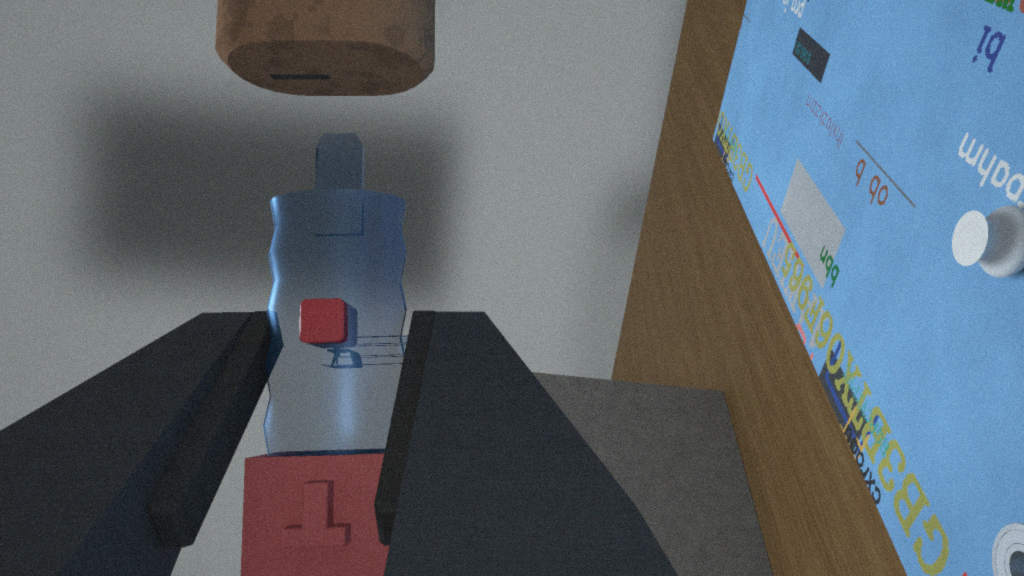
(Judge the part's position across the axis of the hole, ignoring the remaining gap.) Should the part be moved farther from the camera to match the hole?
No
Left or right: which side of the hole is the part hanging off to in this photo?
right
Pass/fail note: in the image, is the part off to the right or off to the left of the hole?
Off to the right
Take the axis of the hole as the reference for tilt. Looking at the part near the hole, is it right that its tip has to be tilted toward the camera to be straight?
Yes
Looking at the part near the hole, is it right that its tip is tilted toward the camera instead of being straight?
No
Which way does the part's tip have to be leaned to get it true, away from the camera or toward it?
Toward
